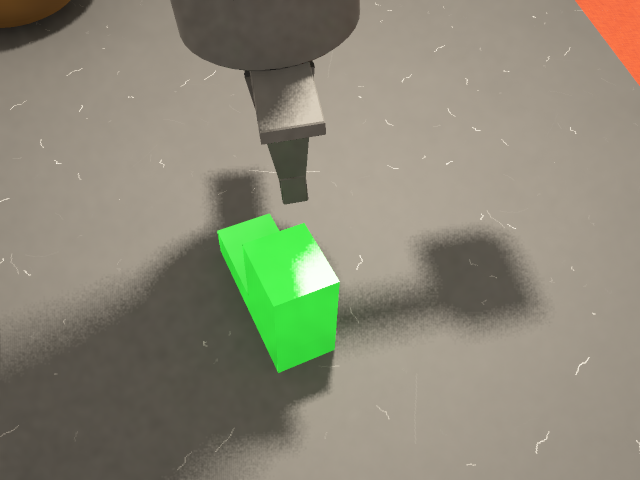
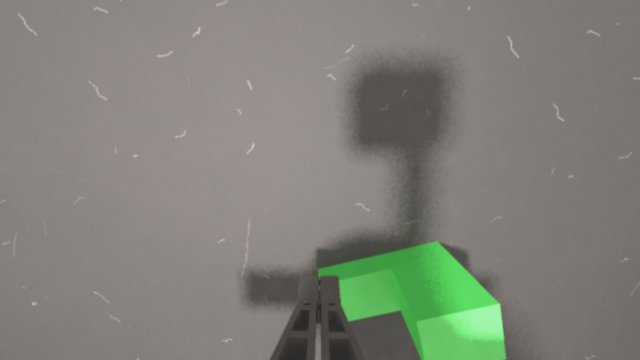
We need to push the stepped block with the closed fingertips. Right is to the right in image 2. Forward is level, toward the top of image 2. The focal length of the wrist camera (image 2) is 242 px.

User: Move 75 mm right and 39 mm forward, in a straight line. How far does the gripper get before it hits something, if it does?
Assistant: All the way
